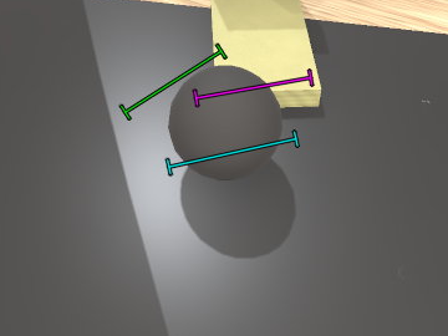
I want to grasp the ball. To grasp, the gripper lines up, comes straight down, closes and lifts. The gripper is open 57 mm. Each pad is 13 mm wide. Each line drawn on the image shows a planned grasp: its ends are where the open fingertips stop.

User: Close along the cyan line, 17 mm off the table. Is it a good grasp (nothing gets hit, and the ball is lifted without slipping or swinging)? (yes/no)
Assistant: yes
